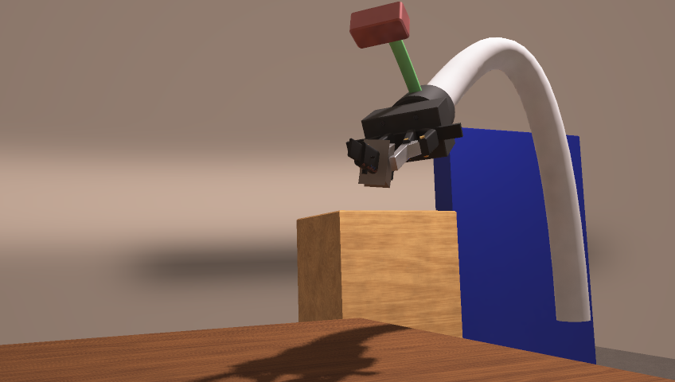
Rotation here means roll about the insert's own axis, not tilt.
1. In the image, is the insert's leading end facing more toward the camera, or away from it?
toward

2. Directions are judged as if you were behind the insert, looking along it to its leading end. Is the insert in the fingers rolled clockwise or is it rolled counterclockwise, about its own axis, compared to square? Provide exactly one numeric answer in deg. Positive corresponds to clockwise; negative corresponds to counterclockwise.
-10
